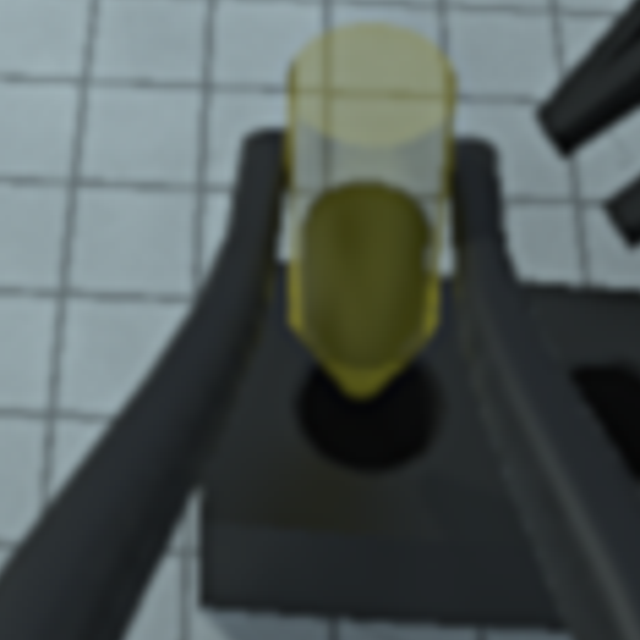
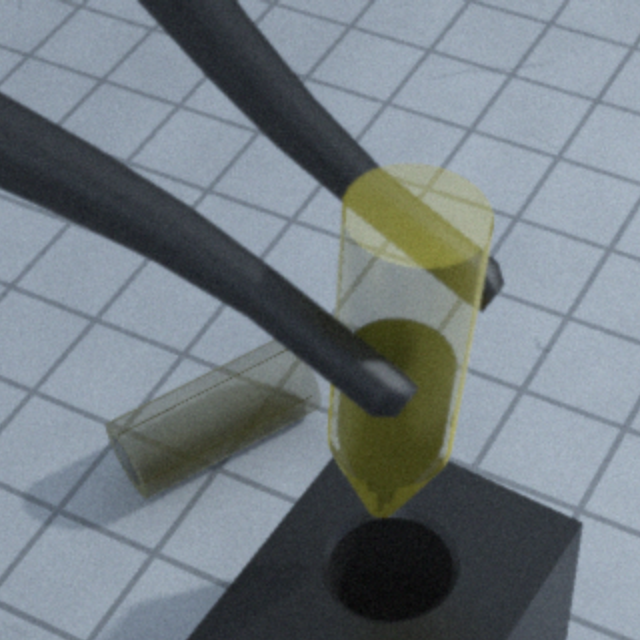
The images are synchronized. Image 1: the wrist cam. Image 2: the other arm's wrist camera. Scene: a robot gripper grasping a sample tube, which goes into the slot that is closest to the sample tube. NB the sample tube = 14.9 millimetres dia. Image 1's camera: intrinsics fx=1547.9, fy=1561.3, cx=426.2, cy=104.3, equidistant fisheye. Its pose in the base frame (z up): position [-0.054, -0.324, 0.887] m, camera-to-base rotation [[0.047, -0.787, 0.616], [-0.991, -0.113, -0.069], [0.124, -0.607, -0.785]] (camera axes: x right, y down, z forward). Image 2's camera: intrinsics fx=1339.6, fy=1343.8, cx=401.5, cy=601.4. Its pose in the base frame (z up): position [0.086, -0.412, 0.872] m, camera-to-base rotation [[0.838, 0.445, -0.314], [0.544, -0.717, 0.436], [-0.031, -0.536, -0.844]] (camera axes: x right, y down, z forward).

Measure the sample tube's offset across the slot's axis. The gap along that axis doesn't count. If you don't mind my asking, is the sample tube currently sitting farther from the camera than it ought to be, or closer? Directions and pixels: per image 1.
closer
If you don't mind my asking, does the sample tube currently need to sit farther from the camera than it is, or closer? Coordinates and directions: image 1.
farther
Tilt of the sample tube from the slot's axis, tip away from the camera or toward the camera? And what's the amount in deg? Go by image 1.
toward, 5°
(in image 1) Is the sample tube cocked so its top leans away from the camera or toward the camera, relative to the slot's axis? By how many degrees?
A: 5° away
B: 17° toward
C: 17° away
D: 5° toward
A
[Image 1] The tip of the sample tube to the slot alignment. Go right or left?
right
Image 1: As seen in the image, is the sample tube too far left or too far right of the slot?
Too far left
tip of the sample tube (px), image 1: [360, 380]
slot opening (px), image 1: [369, 404]
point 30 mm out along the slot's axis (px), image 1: [397, 268]
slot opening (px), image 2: [390, 564]
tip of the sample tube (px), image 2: [381, 506]
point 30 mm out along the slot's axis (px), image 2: [379, 413]
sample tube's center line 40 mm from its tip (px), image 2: [411, 266]
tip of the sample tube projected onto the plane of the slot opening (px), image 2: [384, 548]
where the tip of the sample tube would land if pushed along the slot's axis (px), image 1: [353, 418]
